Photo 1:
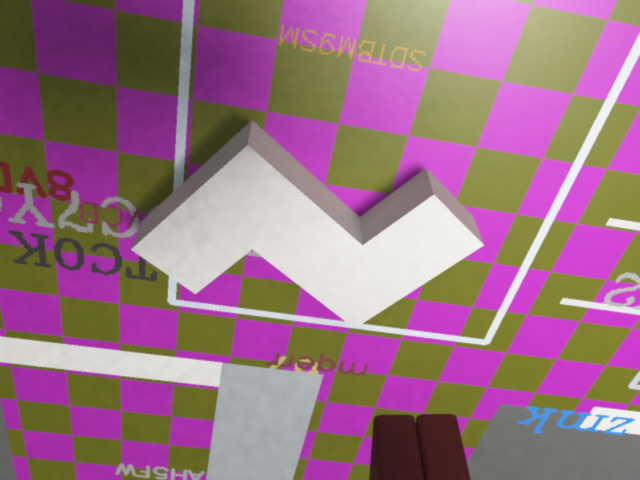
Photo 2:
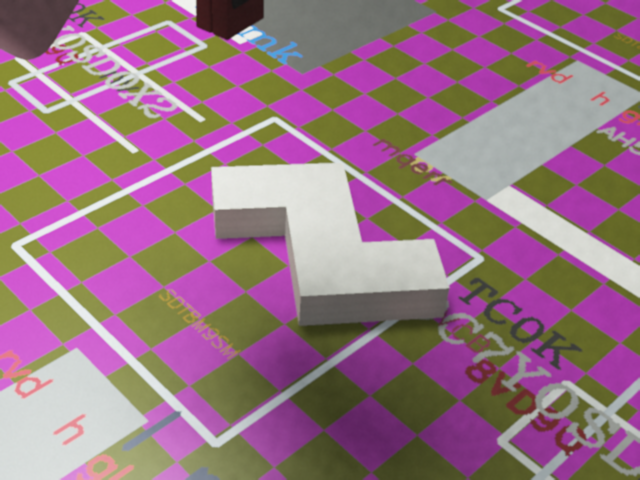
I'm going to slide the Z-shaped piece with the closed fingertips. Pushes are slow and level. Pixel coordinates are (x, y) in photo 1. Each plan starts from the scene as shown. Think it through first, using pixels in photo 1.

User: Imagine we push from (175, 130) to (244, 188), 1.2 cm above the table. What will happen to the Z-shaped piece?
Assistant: Center of mass: (307, 232)
The line of the push goes through the center of mass.
That leaves almost no lever to turn it.
Answer: It slides along with almost no turn.

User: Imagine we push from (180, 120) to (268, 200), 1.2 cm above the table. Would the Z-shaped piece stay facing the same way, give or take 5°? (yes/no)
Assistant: Center of mass: (307, 232)
Looking along the push, its line passes 0.1 cm left of the center of mass.
That leaves almost no lever to turn it.
Answer: yes

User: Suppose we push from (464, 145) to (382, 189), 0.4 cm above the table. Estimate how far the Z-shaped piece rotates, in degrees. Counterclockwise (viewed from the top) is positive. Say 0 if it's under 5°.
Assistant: Center of mass: (307, 232)
Looking along the push, its line passes 0.2 cm left of the center of mass.
That leaves almost no lever to turn it.
Answer: 0

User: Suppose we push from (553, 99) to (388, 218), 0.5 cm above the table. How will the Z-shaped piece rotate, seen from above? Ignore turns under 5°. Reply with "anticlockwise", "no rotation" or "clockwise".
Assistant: Center of mass: (307, 232)
Looking along the push, its line passes 1.8 cm left of the center of mass.
Pushing on the left turns it clockwise.
Answer: clockwise

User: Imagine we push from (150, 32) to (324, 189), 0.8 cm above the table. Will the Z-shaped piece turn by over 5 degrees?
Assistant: Center of mass: (307, 232)
Looking along the push, its line passes 1.7 cm left of the center of mass.
Pushing on the left turns it clockwise.
Answer: Yes.

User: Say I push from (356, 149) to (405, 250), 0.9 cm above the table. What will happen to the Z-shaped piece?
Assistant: Center of mass: (307, 232)
Looking along the push, its line passes 3.0 cm left of the center of mass.
Pushing on the left turns it clockwise.
Answer: It slides, and turns clockwise by about 25° (seen from above).

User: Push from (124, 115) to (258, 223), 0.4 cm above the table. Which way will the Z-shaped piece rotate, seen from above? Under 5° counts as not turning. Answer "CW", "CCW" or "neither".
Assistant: Center of mass: (307, 232)
Looking along the push, its line passes 1.3 cm right of the center of mass.
Pushing on the right turns it counterclockwise.
Answer: CCW

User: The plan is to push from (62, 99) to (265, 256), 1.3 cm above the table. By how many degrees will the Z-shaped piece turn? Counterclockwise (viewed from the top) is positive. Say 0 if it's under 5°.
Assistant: Center of mass: (307, 232)
Looking along the push, its line passes 1.7 cm right of the center of mass.
Pushing on the right turns it counterclockwise.
Answer: 23
